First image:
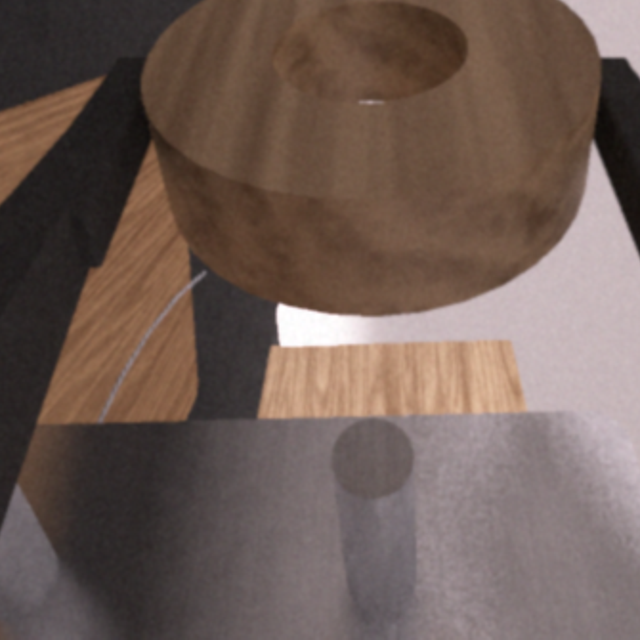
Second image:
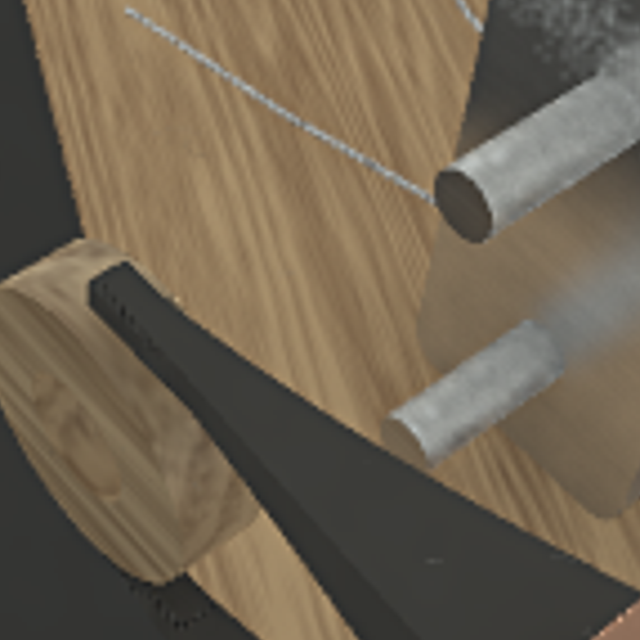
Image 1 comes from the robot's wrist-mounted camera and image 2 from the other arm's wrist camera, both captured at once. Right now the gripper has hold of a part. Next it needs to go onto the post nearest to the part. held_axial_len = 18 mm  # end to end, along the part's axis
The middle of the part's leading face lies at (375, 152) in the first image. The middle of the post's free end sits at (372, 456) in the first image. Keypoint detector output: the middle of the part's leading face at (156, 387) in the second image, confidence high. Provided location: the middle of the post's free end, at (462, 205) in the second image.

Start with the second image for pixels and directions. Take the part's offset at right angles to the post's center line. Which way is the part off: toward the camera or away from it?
Toward the camera, 3 mm.
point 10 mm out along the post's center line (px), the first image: (370, 427)
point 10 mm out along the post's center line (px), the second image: (427, 228)
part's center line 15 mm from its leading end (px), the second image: (88, 429)
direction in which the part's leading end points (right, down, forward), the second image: [0.77, -0.49, 0.40]
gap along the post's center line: 78 mm
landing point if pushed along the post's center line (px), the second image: (465, 192)
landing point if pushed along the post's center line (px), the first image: (391, 455)
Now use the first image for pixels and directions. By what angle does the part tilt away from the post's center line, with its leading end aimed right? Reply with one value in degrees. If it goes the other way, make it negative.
0
